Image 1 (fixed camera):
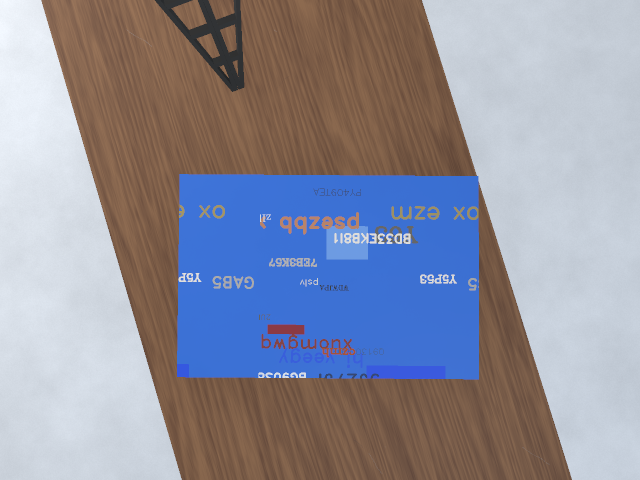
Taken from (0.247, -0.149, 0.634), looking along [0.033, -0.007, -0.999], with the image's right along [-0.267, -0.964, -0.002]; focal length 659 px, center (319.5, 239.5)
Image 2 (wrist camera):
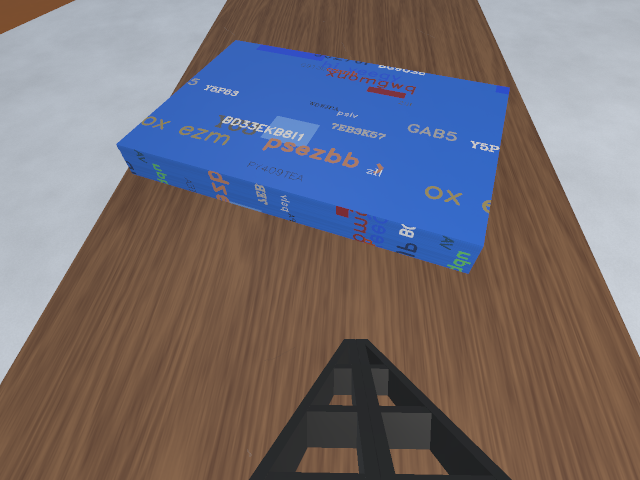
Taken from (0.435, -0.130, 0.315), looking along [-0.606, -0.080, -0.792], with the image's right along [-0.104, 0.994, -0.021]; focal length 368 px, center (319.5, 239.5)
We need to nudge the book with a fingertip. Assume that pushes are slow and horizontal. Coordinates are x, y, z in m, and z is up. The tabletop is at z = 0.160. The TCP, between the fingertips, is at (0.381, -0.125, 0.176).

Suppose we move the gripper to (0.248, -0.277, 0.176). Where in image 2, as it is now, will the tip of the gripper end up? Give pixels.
(126, 125)

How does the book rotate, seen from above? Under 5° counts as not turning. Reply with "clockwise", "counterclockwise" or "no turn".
clockwise

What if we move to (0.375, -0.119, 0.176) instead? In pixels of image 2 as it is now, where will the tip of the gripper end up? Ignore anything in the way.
(370, 337)

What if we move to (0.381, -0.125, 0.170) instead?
(355, 354)

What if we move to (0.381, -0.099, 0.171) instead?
(422, 360)
